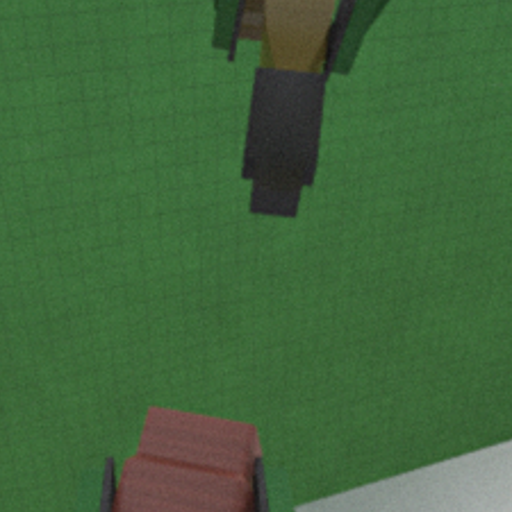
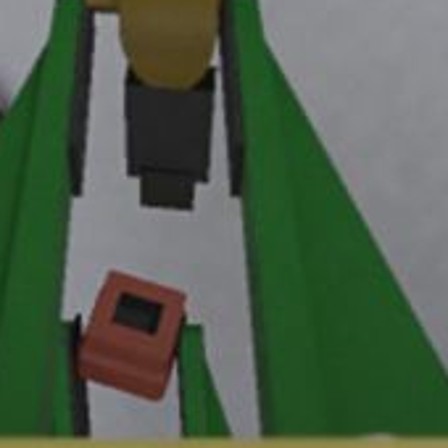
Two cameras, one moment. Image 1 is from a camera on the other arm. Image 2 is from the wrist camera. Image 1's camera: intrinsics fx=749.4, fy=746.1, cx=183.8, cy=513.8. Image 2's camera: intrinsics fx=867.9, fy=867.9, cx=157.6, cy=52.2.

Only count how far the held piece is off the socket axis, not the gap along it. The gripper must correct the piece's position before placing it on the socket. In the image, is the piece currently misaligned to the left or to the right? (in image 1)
To the right
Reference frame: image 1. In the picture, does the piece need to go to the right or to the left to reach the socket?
It needs to go to the left.
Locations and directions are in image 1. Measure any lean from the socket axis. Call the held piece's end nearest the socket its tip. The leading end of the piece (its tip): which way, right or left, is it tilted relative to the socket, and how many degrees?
Right, 6°
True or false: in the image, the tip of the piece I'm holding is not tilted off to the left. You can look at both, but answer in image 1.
True
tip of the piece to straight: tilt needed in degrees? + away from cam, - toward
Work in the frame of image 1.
+6°
